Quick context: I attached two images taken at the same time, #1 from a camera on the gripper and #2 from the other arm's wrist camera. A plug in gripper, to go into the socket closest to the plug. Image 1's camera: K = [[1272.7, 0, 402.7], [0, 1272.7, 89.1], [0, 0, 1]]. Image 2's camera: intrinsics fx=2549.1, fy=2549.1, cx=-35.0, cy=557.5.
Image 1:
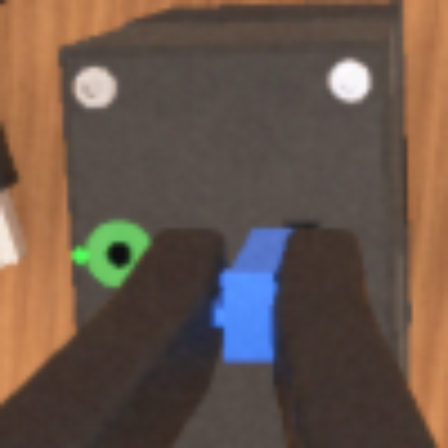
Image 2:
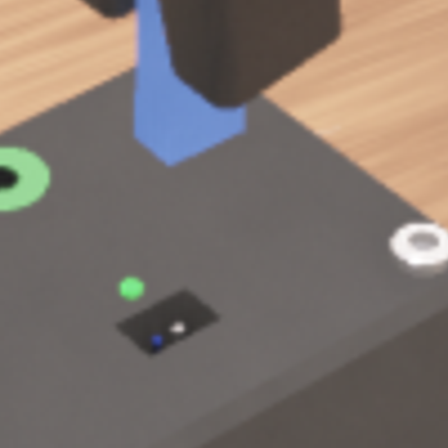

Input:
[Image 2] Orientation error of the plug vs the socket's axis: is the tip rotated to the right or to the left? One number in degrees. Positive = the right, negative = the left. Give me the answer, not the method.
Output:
-1
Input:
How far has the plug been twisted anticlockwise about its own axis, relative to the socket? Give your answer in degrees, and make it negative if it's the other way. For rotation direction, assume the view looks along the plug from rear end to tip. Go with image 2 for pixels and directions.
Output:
-1
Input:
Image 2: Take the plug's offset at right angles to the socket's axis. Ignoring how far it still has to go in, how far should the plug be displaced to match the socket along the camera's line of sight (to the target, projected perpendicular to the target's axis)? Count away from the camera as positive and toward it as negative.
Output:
-4 mm
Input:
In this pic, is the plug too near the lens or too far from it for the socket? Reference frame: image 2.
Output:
Too far
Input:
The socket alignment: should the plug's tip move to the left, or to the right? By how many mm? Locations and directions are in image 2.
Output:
2 mm left
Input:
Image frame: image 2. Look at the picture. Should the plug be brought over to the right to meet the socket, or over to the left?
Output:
left
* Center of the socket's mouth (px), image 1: [303, 250]
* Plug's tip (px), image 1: [273, 259]
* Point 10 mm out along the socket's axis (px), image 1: [296, 269]
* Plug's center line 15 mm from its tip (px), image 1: [260, 291]
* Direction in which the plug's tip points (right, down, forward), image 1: [0.00, -0.11, 0.99]
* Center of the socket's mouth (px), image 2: [167, 322]
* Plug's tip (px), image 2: [189, 136]
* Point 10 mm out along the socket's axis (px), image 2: [168, 237]
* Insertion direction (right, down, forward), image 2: [0.05, 0.67, 0.74]
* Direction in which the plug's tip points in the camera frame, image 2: [0.03, 0.67, 0.74]
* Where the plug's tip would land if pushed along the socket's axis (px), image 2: [186, 294]
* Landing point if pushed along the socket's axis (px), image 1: [288, 225]
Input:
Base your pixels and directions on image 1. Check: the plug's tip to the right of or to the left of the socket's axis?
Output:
Left
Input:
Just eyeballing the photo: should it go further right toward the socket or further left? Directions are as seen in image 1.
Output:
It should go further right.
